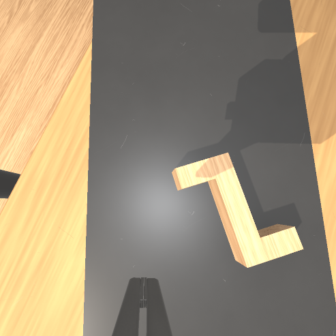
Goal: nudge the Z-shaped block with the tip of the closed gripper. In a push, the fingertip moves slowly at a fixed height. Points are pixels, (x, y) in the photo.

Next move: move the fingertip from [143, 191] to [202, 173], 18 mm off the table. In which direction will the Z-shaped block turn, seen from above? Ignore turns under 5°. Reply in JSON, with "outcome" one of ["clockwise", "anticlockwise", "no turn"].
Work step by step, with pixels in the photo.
In the photo, it goes mostly right.
The center of mass is at [231, 207].
The push's line passes above the center of mass.
Pushing right, above the center of mass, turns it clockwise.
Answer: {"outcome": "clockwise"}
